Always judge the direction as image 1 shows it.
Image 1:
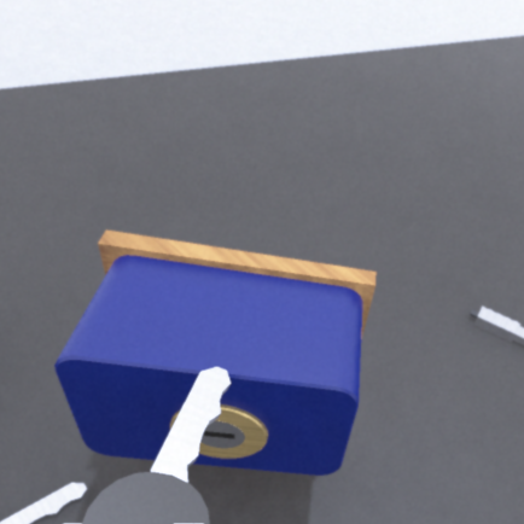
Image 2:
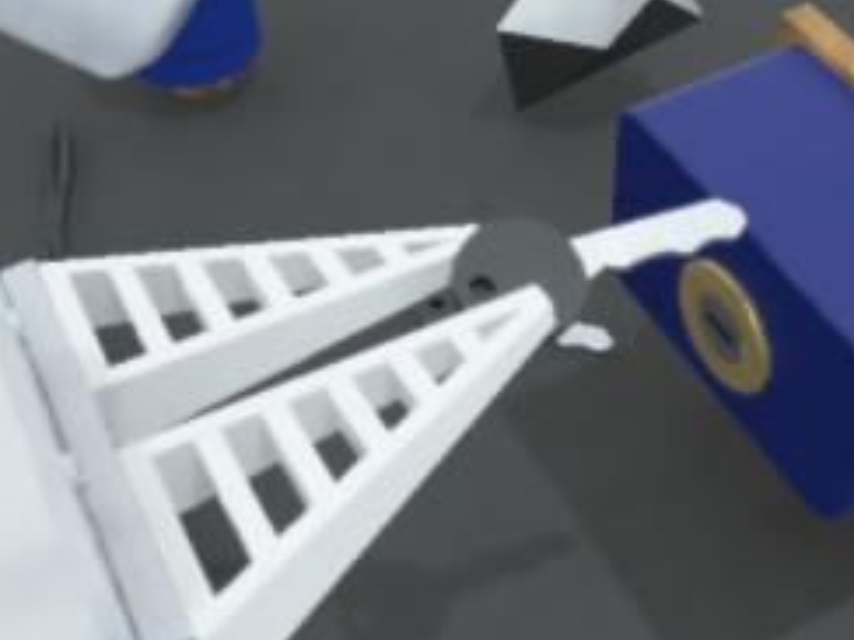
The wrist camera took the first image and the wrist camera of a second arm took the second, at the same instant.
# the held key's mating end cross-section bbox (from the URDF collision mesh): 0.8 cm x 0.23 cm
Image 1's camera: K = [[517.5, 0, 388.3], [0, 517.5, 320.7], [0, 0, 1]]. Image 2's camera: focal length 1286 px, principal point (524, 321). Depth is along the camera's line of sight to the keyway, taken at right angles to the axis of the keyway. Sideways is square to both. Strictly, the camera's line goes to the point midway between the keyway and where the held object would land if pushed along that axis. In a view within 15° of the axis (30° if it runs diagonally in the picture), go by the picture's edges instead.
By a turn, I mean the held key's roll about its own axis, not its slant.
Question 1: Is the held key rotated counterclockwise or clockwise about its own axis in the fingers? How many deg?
clockwise, 27°
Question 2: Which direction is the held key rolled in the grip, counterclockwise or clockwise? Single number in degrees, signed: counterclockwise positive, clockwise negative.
-27
